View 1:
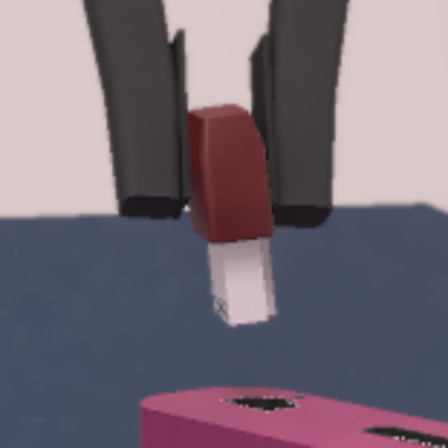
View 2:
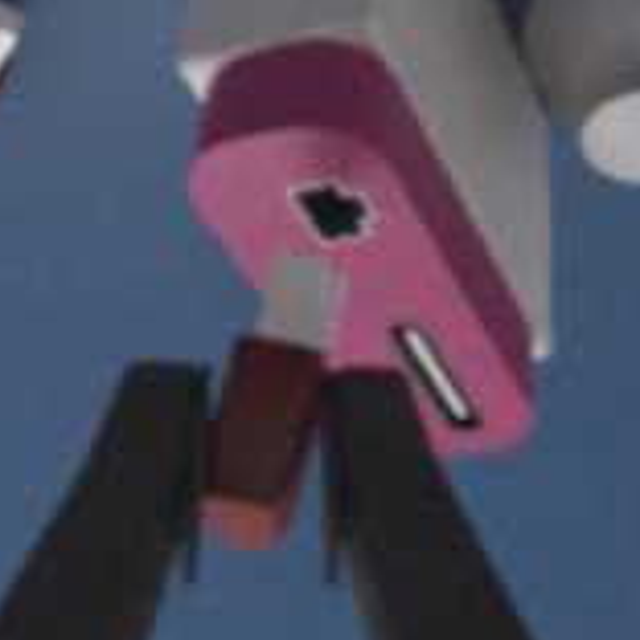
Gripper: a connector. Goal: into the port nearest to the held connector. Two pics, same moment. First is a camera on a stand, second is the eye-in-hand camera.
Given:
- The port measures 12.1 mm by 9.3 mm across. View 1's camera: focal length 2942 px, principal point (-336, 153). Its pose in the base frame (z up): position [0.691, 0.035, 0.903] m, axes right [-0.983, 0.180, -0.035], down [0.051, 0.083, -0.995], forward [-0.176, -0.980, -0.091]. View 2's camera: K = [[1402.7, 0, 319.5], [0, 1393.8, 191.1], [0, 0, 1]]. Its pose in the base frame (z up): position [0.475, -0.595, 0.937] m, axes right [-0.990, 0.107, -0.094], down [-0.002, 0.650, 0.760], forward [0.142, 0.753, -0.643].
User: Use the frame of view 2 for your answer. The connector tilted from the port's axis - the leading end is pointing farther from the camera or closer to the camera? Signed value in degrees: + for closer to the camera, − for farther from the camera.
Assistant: 3.1

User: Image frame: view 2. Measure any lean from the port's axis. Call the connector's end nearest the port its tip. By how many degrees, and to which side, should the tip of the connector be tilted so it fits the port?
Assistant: 5.7° to the left

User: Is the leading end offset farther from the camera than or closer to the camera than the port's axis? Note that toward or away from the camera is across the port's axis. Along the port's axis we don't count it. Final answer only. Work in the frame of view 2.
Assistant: closer

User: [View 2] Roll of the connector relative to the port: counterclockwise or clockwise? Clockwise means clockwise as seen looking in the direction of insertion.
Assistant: clockwise

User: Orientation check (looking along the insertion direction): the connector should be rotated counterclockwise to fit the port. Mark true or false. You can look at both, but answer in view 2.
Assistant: True

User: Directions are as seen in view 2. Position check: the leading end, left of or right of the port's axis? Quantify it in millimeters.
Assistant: left, 2.4 mm
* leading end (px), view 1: (241, 317)
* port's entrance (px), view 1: (260, 403)
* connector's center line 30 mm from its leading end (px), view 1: (223, 148)
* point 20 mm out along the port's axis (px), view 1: (259, 289)
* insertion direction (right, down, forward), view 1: [0.04, 1.00, 0.09]
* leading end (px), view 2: (303, 276)
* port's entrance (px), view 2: (328, 213)
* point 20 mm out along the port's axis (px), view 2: (315, 327)
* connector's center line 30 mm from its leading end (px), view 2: (253, 476)
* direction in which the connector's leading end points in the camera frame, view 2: [0.20, -0.78, 0.60]
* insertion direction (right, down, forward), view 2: [0.09, -0.76, 0.64]
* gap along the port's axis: 14.6 mm
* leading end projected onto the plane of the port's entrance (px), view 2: (314, 194)
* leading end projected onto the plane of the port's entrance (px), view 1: (242, 400)

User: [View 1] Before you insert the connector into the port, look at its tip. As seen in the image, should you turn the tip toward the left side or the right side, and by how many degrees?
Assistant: The left side, 5.0 degrees

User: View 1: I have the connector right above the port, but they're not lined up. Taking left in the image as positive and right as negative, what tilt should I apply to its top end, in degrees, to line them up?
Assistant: -5.0°

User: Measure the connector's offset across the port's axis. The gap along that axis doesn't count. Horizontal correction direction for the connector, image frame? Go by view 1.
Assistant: right

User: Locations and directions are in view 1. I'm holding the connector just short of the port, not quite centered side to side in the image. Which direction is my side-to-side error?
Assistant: Leftward.
